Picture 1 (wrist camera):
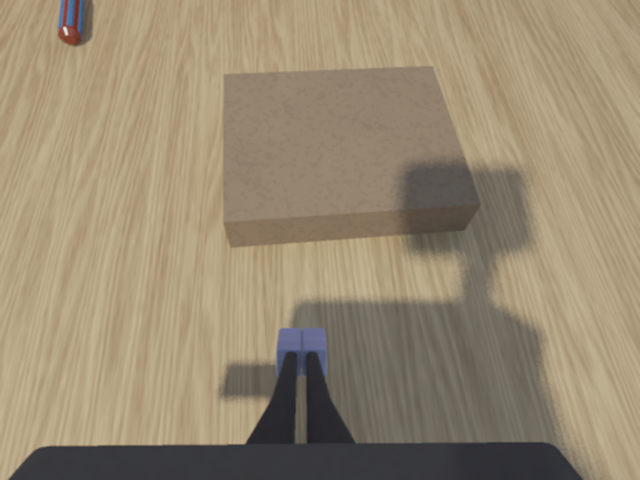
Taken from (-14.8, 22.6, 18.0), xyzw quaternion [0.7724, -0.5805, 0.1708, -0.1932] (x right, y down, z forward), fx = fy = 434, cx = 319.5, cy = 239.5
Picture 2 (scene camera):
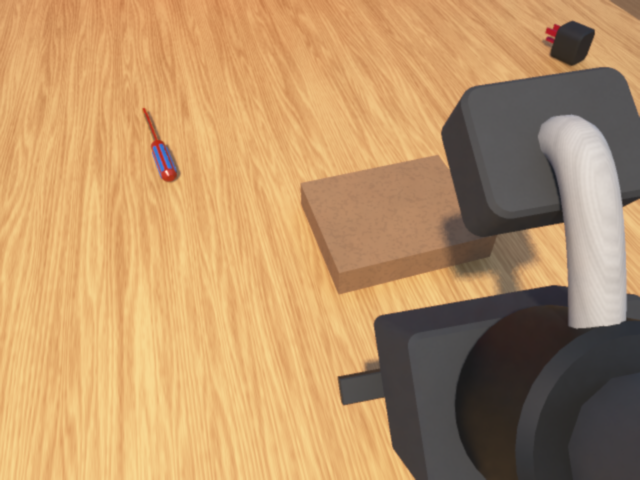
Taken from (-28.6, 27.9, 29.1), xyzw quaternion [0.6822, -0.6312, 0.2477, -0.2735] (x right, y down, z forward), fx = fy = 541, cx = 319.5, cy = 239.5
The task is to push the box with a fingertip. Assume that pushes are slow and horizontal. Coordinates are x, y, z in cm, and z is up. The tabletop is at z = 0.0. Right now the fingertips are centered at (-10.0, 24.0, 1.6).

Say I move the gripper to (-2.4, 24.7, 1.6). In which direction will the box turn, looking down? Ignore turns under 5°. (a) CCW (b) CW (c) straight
c
